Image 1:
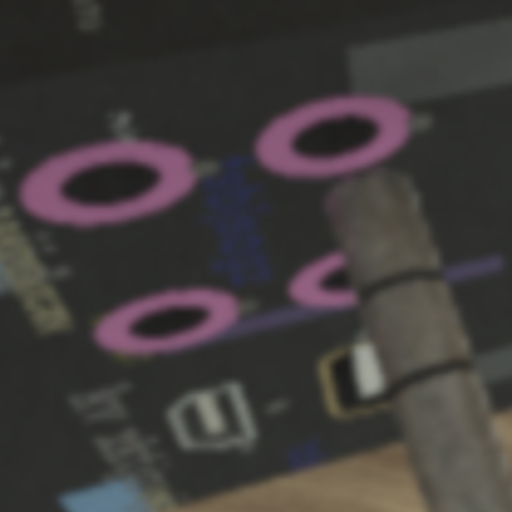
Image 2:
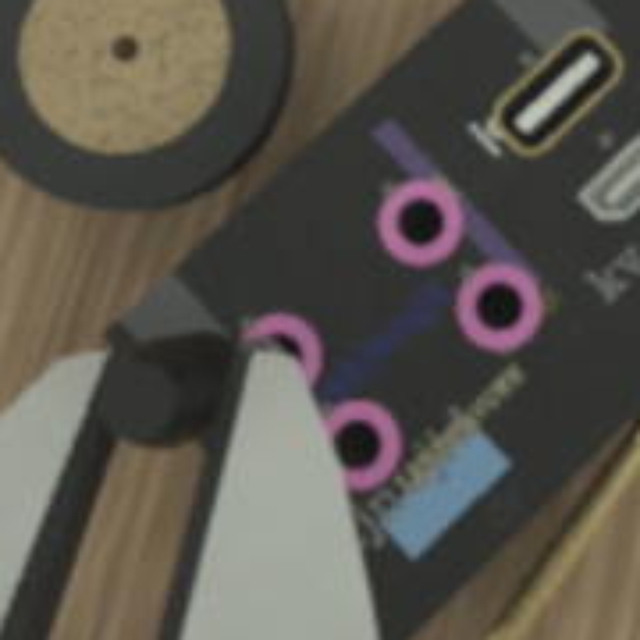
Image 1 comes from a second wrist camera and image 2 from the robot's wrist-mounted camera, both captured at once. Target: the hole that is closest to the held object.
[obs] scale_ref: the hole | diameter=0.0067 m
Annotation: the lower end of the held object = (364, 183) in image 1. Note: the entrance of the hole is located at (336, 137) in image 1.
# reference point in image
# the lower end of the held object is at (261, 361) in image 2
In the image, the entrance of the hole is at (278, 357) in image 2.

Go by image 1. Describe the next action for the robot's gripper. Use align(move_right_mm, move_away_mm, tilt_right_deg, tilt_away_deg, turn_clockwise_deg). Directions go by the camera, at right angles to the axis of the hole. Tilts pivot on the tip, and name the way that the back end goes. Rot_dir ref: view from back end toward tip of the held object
align(-1.0, 0.8, -2, -2, 0)
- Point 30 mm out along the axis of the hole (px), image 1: (443, 494)
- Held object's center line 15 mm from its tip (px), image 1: (424, 360)
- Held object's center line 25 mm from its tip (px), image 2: (213, 376)
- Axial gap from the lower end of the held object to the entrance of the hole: 4.9 mm
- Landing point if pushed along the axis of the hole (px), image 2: (269, 356)
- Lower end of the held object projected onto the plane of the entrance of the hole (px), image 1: (348, 128)
